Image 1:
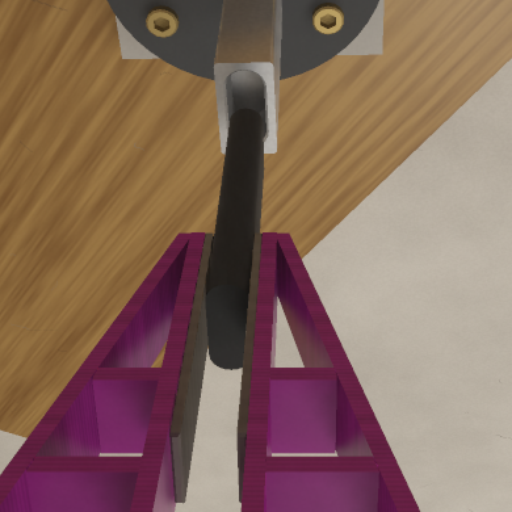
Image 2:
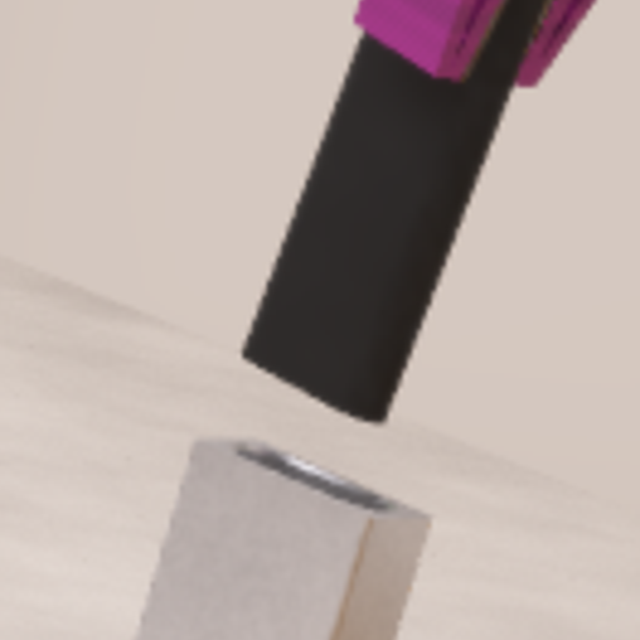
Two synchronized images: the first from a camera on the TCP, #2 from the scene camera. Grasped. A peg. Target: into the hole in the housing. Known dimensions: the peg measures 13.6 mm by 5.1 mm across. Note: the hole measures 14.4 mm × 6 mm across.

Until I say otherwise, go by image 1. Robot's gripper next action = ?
Tilt the peg's back end 4.4 degrees away from the viewer, pivoting on its tip. Move the peg 1 mm to the left and 2 mm toward the viewer. Then push it straight in.
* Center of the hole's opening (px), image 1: (246, 109)
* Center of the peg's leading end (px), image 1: (247, 146)
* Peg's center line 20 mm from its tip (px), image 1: (239, 225)
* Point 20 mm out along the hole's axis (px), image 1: (239, 190)
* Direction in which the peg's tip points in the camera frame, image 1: [0.00, -0.51, 0.86]
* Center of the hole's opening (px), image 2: (313, 477)
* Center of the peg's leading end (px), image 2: (312, 387)
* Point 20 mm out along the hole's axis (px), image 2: (387, 233)
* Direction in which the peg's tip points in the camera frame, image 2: [-0.32, 0.93, 0.19]
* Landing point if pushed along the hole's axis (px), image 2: (288, 467)
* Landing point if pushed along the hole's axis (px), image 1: (249, 121)

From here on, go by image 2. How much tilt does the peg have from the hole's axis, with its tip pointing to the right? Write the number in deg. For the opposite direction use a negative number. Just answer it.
-3.8
